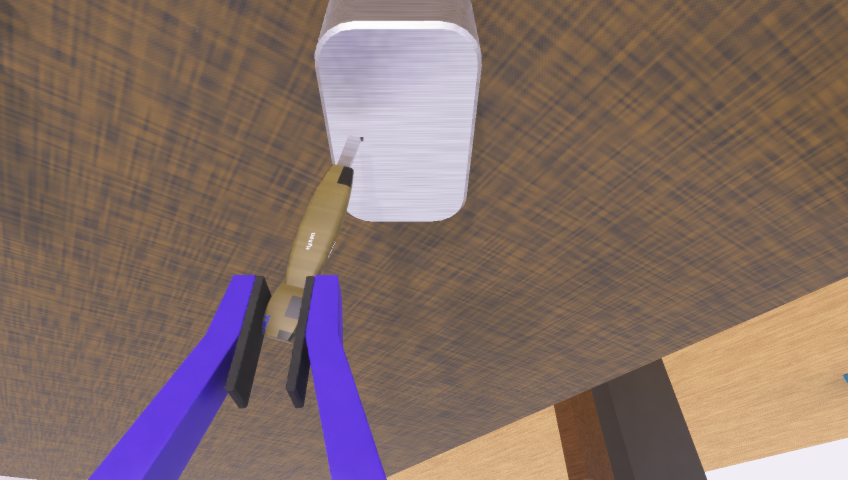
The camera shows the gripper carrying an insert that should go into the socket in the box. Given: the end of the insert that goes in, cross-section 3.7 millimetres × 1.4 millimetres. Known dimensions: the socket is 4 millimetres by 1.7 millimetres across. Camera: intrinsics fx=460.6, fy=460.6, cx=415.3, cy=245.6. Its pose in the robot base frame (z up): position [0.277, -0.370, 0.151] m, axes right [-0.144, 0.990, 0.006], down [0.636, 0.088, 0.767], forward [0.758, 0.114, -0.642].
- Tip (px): (354, 137)
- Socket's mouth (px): (357, 139)
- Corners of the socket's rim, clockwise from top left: (350, 137), (363, 137), (363, 141), (351, 141)
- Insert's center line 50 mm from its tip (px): (295, 292)
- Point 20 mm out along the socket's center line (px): (351, 182)
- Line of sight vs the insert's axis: 56°
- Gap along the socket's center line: 7 mm
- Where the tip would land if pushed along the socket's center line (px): (356, 124)
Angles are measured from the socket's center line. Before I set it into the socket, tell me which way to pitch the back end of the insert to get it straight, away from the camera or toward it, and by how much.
Toward the camera by 18°
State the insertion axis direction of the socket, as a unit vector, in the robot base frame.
[0.00, 0.00, -1.00]
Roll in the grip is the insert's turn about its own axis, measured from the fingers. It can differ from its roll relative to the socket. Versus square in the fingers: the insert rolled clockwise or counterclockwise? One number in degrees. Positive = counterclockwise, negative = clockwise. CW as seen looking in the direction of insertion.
+2
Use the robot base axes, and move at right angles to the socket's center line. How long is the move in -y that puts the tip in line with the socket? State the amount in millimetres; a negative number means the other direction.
0
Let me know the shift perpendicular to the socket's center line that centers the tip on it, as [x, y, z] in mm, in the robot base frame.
[5.7, 0.4, 0.0]
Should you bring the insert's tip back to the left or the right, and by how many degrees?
The left, 12°
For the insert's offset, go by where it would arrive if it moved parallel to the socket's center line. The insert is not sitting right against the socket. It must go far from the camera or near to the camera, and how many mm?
Far from the camera, by 6 mm.
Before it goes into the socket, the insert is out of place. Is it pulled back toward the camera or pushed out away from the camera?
Pulled back
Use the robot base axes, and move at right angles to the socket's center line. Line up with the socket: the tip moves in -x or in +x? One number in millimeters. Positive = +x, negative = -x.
+6
